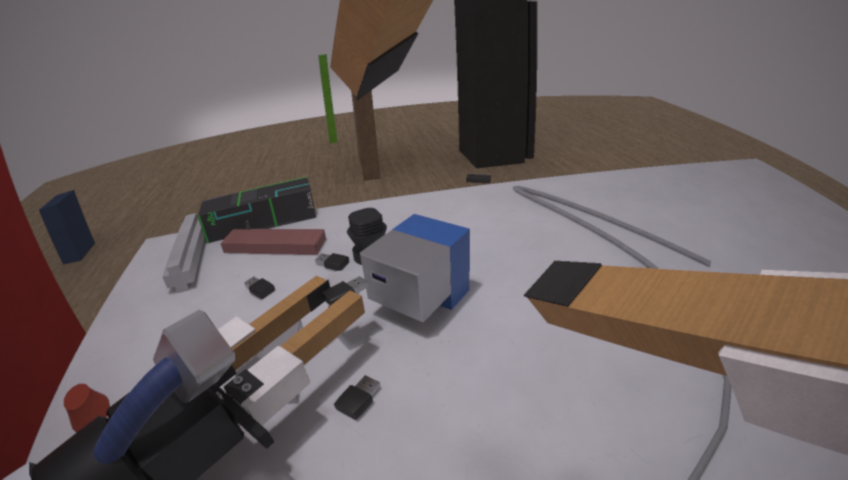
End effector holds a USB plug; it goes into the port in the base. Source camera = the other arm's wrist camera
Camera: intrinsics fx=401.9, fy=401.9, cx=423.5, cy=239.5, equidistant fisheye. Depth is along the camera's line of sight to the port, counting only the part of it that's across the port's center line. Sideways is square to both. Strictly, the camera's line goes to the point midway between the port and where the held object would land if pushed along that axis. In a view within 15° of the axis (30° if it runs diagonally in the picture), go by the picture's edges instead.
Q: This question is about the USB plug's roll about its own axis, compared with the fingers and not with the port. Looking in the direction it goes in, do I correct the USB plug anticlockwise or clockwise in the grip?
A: clockwise
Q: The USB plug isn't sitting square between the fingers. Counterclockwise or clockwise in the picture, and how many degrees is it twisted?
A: Counterclockwise, 10°
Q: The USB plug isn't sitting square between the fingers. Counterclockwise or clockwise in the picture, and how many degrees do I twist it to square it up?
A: Clockwise, 10°
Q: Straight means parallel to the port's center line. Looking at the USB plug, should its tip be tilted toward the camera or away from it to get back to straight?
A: away
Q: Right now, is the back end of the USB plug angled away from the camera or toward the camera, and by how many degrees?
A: Away from the camera, 15 degrees
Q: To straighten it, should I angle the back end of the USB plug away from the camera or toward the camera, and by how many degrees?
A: Toward the camera, 15 degrees
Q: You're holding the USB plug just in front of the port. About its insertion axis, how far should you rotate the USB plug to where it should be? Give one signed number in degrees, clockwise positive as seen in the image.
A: +10°
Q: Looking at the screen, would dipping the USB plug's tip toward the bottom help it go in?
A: No
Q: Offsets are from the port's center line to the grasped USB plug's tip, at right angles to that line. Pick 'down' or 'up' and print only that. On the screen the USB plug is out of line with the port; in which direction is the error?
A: up
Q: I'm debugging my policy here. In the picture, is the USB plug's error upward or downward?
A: Upward
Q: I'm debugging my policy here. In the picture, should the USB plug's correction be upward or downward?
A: Downward
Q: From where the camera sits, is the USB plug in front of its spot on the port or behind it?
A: behind
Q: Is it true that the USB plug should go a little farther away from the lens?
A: No
